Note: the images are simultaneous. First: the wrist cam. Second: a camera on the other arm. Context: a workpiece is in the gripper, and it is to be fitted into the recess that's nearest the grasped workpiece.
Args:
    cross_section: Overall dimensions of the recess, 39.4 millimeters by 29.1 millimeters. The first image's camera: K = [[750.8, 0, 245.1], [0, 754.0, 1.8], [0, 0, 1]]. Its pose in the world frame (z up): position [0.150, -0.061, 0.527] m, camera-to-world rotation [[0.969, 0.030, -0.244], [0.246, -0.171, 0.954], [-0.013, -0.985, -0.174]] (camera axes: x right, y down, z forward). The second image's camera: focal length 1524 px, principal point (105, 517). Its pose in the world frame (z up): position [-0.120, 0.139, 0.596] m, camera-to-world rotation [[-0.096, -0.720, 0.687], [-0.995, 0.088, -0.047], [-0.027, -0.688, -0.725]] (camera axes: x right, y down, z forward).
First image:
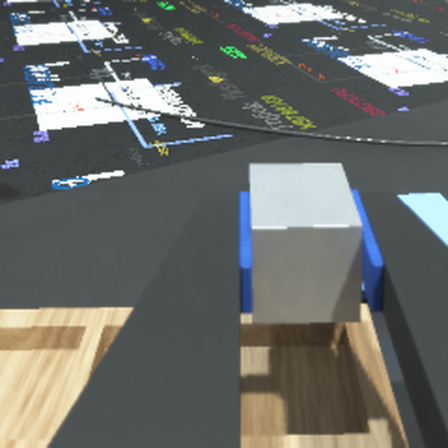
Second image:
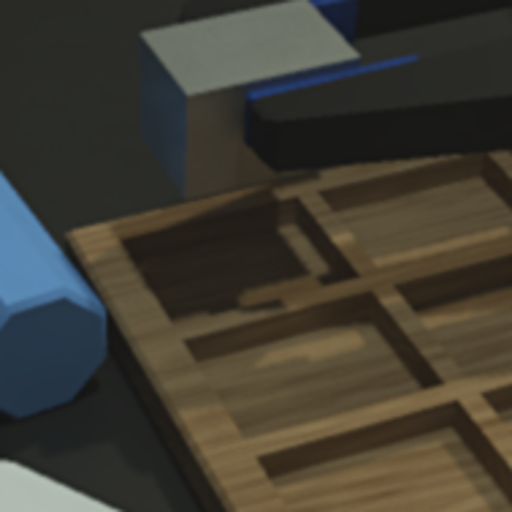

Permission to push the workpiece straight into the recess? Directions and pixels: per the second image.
Yes. It's lined up and straight, so slide it straight in.

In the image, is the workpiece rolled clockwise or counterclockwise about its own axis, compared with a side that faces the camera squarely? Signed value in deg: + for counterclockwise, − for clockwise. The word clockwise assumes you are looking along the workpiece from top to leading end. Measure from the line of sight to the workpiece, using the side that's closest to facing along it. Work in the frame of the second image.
25
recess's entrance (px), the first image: (294, 372)
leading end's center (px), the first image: (300, 280)
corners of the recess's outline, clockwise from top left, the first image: (232, 323), (345, 321), (370, 433), (230, 436)
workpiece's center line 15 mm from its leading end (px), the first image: (300, 218)
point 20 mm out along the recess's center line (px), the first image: (294, 293)
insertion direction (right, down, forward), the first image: [0.01, 0.98, 0.17]
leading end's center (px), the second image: (243, 148)
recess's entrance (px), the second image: (238, 257)
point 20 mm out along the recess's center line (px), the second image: (241, 171)
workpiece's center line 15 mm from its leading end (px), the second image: (247, 76)
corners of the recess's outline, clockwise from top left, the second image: (119, 239), (297, 195), (361, 277), (173, 325)
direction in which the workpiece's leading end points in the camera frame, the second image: [0.02, 0.69, 0.72]
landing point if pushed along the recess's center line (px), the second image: (239, 252)
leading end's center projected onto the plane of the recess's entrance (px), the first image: (300, 374)
